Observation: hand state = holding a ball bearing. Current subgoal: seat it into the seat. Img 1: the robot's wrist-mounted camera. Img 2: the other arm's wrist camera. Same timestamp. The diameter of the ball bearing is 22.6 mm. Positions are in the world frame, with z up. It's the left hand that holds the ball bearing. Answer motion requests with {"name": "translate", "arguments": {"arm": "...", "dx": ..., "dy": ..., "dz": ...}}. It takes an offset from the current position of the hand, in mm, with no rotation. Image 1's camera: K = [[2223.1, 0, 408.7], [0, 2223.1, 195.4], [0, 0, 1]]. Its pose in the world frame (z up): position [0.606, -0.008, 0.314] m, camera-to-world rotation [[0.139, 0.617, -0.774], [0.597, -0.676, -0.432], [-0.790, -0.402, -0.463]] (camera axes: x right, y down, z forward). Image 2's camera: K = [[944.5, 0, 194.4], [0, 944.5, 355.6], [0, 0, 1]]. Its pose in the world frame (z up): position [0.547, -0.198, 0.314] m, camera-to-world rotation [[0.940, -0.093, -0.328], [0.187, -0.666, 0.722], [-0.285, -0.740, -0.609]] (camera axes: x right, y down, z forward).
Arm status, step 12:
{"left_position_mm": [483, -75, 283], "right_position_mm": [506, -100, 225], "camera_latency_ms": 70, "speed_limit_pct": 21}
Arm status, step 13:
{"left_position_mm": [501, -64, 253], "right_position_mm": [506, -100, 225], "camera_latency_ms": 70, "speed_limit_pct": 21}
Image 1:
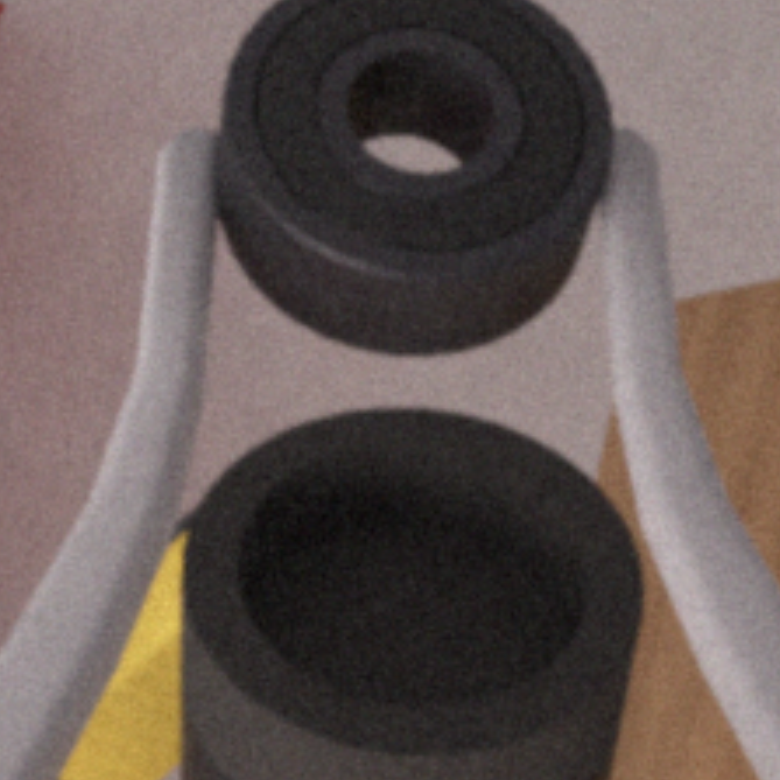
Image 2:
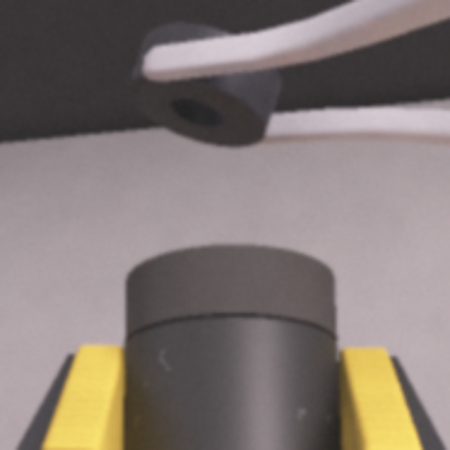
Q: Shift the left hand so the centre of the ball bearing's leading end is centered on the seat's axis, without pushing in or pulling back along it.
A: {"name": "translate", "arguments": {"arm": "left", "dx": 4, "dy": 1, "dz": -2}}
